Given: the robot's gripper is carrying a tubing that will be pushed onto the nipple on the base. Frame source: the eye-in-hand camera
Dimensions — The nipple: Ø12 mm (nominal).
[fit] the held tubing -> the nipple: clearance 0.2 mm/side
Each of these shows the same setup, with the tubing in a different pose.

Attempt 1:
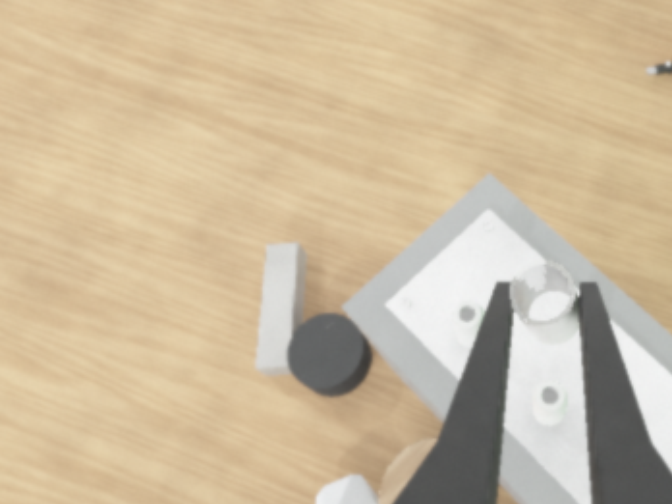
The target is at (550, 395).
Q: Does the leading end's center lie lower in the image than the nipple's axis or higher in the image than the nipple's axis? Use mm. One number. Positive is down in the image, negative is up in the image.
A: -7
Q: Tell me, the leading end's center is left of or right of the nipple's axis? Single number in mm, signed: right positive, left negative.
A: 0
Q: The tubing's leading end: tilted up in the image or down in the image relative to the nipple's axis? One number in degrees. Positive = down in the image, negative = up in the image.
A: -4

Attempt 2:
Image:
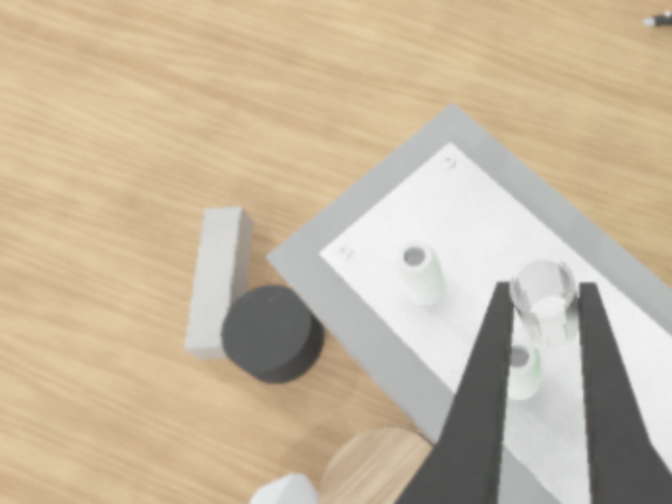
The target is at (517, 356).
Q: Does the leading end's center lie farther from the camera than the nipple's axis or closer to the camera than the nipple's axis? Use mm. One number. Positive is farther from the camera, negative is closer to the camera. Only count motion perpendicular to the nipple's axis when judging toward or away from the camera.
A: +7
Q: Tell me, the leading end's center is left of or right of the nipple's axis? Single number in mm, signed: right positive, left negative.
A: +9
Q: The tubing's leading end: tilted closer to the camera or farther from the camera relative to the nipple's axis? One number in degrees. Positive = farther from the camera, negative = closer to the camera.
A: 0

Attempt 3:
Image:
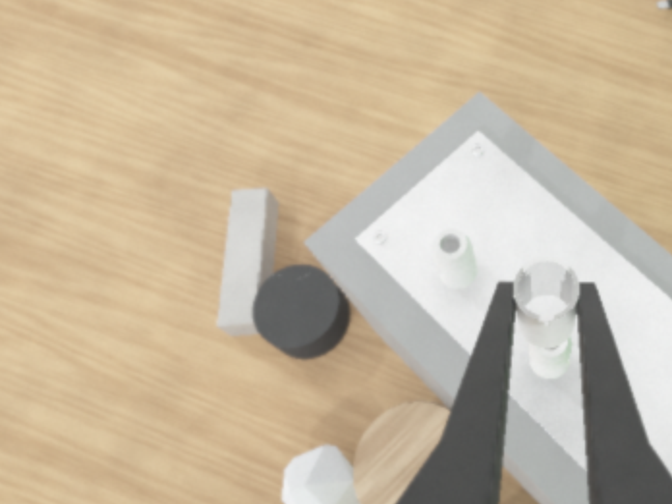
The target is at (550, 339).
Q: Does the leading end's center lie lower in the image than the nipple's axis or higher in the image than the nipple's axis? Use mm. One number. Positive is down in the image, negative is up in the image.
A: -1
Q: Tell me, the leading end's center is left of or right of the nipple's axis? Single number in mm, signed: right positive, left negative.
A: -1
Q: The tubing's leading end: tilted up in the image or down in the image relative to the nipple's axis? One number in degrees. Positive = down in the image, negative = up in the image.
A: 0

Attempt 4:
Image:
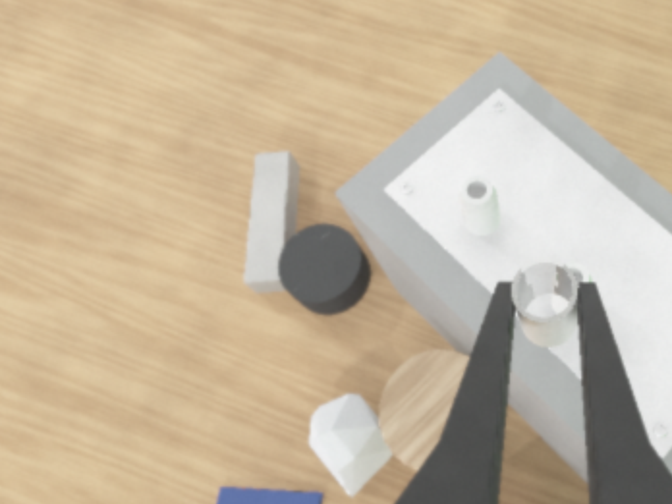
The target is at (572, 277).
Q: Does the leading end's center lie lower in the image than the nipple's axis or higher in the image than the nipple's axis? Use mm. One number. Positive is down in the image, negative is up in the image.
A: +17
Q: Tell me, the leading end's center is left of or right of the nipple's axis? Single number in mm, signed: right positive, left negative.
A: -7
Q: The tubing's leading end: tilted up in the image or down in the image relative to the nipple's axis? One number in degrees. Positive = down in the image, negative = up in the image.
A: 0

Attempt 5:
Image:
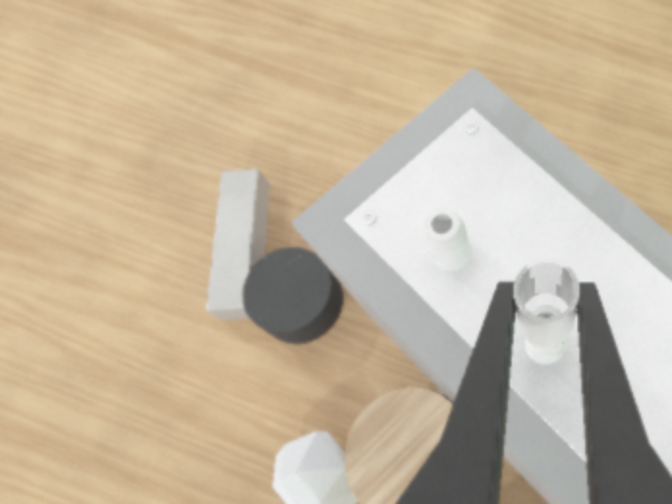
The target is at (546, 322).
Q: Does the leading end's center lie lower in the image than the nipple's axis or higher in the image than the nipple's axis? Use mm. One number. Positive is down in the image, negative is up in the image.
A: 0
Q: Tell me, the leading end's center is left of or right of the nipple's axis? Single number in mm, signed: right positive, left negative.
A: 0
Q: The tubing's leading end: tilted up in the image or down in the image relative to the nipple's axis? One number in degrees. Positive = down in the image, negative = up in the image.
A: 0

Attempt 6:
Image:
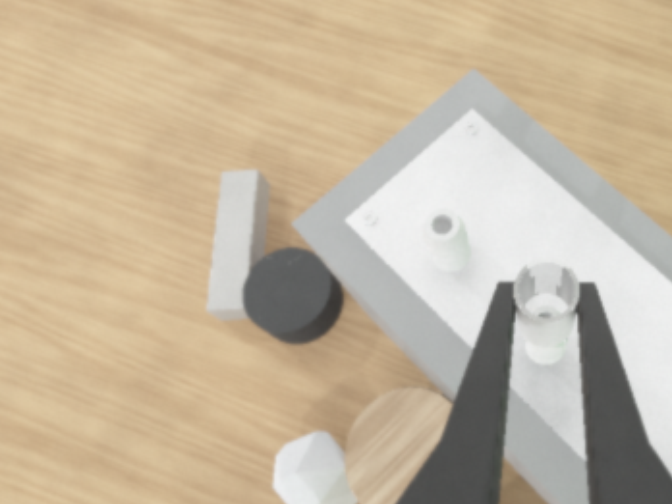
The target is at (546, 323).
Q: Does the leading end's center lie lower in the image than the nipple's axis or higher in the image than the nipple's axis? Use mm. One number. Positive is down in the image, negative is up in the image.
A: 0
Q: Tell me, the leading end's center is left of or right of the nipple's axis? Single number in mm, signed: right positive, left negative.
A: 0
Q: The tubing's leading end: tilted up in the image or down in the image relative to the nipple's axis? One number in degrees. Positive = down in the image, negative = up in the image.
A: 0

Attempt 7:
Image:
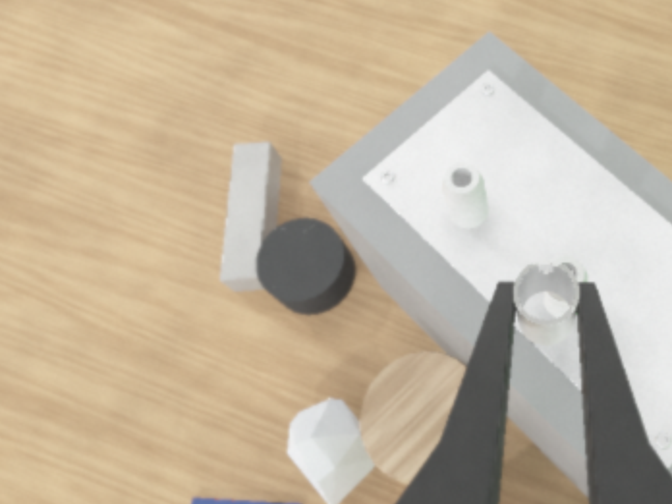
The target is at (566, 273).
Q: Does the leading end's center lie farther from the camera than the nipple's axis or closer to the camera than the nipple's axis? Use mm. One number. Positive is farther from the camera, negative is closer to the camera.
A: -12
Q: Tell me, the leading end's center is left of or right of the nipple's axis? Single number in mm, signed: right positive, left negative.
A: -4
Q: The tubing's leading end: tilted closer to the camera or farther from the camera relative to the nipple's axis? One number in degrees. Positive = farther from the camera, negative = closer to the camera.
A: +2

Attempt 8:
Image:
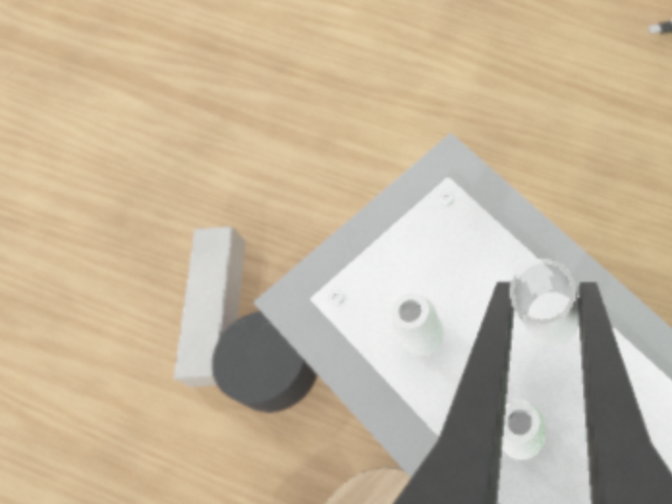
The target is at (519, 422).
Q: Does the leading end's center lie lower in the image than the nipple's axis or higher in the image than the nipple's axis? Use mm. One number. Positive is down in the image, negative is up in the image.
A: -25
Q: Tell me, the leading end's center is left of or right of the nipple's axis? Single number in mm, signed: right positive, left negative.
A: +8
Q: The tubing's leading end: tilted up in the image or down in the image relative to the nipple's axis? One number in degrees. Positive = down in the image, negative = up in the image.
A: -3
